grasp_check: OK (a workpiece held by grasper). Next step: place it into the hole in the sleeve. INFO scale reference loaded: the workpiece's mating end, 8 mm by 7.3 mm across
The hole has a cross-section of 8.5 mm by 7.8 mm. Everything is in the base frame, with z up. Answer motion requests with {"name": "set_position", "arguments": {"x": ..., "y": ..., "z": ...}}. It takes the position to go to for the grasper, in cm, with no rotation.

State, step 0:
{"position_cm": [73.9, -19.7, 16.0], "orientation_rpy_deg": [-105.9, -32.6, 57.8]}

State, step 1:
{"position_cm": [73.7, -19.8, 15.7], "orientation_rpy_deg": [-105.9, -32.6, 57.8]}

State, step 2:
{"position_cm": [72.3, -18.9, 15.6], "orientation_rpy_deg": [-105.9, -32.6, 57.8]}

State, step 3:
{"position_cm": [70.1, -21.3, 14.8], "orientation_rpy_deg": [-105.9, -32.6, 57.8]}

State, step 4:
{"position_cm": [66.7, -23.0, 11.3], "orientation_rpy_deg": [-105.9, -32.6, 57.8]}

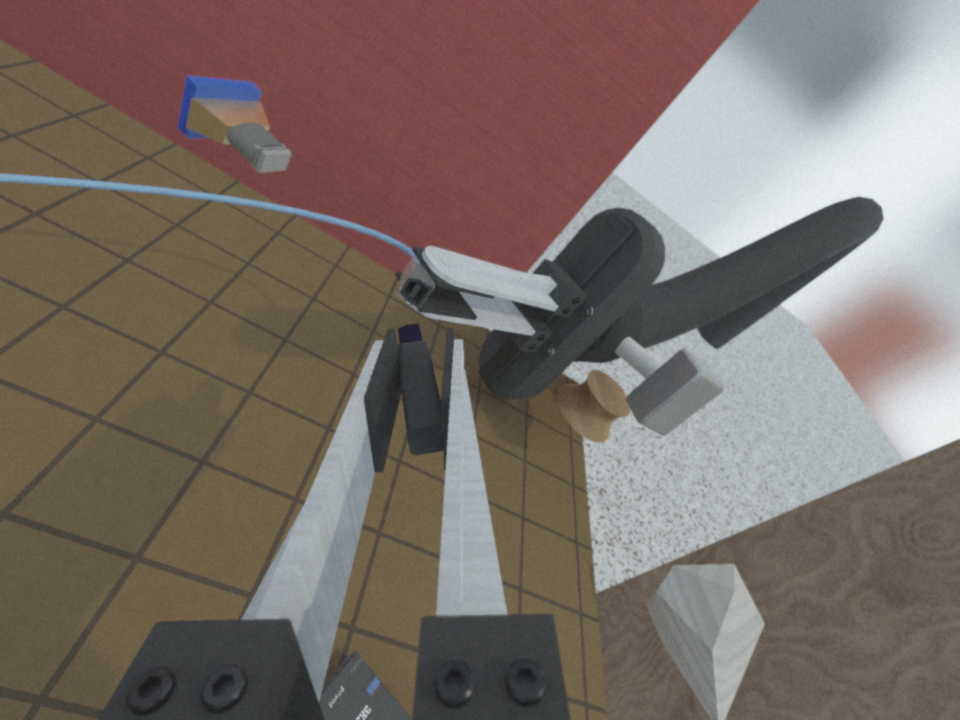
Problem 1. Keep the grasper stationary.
{"name": "set_position", "arguments": {"x": 66.7, "y": -23.0, "z": 11.3}}

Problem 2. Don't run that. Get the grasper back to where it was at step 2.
{"name": "set_position", "arguments": {"x": 72.3, "y": -18.9, "z": 15.6}}
